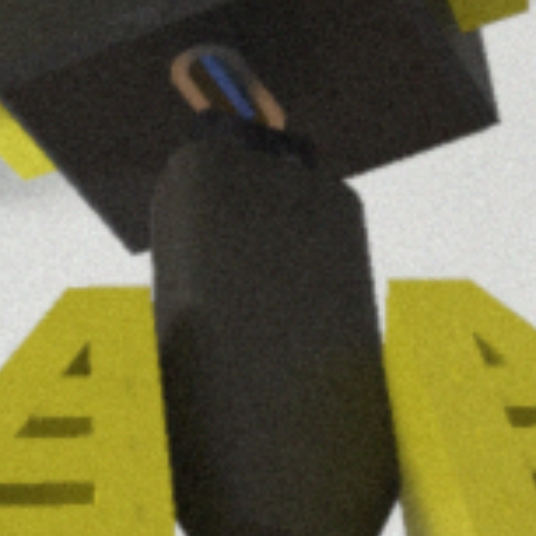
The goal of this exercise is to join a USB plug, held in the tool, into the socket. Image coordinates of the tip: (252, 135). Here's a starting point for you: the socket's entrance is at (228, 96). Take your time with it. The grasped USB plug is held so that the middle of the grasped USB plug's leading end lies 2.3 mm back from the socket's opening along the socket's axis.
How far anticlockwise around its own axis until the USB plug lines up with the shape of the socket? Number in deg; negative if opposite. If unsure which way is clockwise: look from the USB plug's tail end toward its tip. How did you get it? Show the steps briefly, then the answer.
Across its tip, its midline runs from (192, 115) to (312, 155)
Matched to the socket, that would run from (223, 87) to (281, 182)
So it's rolled about 41° anticlockwise
Answer: -41
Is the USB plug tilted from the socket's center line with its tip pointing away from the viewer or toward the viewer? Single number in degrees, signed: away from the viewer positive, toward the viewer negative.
15
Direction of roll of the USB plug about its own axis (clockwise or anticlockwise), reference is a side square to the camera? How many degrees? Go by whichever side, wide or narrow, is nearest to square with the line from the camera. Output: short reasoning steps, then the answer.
Across its tip, its midline runs from (192, 115) to (312, 155)
Square to the camera, that would run from (188, 139) to (317, 131)
So it's rolled about 27° clockwise
Answer: 27 deg clockwise
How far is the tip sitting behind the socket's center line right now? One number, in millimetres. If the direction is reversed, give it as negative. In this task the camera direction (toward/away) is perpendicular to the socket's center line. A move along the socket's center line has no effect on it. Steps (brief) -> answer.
Tip at (252, 135), socket at (228, 96)
Gap along the axis ≈ 2.3 mm
Pushed straight in, it lands at (249, 108)
Its miss has a component of 13.7 px away from the viewer
Scale that way ≈ 10.45 px/mm
Offset = 13.7 / 10.45 = 1.3 mm
Answer: 1.3
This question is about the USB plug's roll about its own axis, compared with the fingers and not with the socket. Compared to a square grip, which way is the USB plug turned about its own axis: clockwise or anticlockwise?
clockwise
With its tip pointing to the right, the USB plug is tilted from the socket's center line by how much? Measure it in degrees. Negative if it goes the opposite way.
1
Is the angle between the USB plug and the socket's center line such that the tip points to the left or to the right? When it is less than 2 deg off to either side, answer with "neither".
neither
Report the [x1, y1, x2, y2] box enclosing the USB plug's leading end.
[190, 105, 314, 165]
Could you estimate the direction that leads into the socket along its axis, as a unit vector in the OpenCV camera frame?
[-0.03, -0.73, 0.69]
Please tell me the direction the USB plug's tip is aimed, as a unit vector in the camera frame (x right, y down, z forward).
[0.03, -0.54, 0.84]
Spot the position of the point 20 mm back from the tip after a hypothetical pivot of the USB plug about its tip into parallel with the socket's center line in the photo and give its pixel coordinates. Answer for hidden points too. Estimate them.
(282, 398)
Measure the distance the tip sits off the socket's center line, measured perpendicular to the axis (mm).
1.8
